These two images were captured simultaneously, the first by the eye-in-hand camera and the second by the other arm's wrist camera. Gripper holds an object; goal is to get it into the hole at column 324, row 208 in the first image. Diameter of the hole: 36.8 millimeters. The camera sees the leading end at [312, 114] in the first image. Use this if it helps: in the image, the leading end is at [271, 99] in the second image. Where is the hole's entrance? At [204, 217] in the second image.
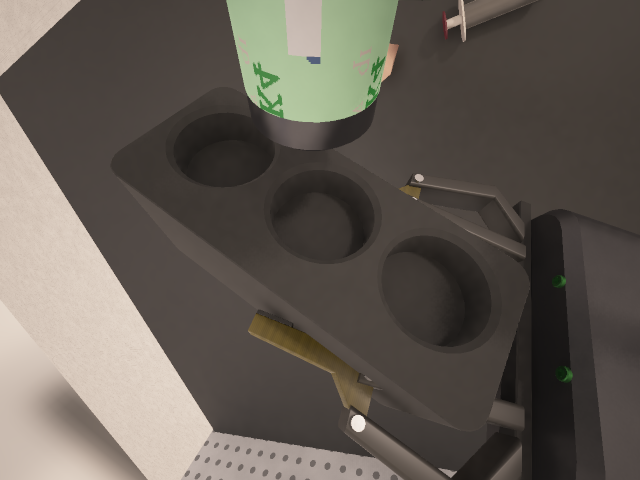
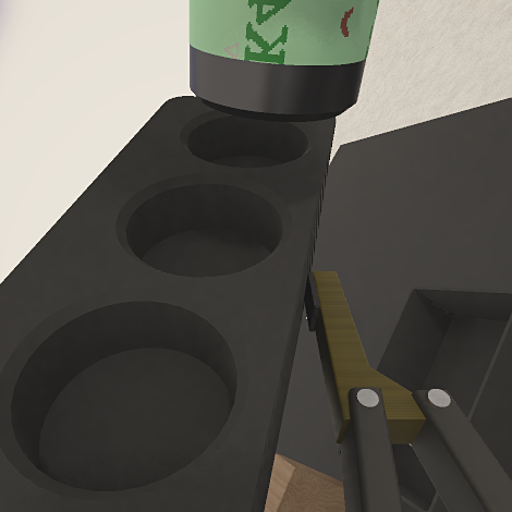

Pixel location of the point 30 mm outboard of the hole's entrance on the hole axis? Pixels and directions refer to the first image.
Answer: [340, 143]
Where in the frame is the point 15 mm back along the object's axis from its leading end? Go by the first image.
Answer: [312, 60]
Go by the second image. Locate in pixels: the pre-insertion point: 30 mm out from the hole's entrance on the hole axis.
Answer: [197, 83]
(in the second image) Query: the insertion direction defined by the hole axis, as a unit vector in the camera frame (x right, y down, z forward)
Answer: [0.01, 0.71, 0.70]
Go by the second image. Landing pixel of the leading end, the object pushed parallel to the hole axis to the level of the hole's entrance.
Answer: [266, 189]
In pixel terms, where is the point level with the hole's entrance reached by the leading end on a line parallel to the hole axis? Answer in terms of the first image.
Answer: [307, 165]
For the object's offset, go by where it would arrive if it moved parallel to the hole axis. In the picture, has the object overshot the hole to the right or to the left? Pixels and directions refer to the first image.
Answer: It has overshot to the left.
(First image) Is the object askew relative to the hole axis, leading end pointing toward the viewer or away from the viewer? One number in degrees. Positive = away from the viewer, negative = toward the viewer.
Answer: -5
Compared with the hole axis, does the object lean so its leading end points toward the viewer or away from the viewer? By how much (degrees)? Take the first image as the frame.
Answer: Toward, 5°
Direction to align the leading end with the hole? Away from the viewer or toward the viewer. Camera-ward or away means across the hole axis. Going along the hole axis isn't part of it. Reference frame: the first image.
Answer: Toward
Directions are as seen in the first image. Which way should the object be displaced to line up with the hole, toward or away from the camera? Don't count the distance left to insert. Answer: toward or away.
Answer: toward
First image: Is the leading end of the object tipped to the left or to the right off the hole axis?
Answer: Right
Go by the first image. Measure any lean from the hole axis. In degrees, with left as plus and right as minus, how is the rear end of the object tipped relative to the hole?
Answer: +6°
